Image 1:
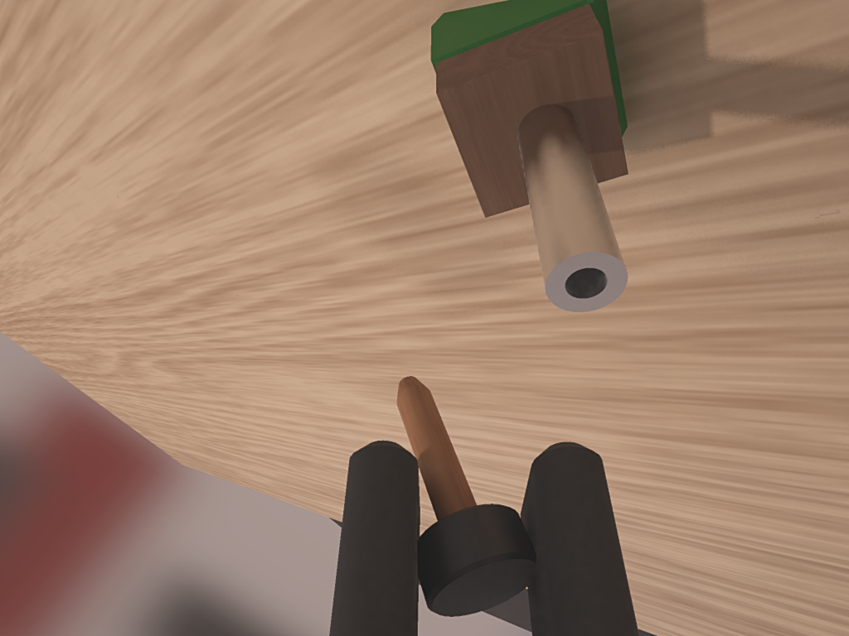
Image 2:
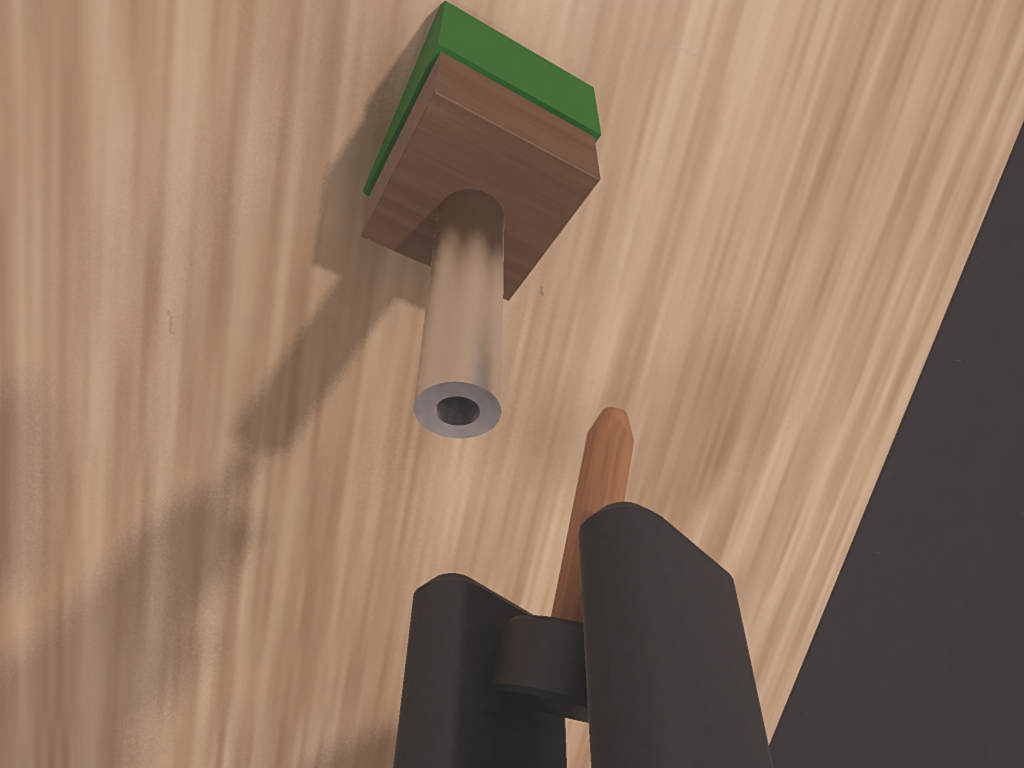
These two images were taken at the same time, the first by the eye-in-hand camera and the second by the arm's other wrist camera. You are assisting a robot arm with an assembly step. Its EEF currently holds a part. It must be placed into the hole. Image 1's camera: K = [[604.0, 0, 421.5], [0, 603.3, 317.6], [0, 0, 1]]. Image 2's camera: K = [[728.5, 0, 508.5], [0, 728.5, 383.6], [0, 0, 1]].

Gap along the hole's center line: 17.5 mm
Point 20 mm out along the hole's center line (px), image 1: (611, 382)
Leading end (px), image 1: (408, 382)
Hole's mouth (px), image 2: (457, 411)
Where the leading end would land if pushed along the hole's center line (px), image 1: (411, 299)
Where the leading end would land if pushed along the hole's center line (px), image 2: (601, 307)
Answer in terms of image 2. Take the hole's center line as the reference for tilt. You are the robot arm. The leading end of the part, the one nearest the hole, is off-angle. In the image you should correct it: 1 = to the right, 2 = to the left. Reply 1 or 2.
2
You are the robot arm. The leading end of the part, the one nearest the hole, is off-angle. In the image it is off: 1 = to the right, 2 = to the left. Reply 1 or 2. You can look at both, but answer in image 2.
1
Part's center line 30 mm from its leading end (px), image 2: (562, 701)
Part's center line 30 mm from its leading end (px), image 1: (483, 582)
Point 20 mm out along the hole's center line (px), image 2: (449, 530)
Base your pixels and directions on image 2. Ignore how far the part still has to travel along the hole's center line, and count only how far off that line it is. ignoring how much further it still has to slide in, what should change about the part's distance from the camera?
make it farther
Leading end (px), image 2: (614, 413)
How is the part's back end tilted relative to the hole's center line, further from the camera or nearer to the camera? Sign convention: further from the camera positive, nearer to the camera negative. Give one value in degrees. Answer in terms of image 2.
12.7
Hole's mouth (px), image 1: (586, 283)
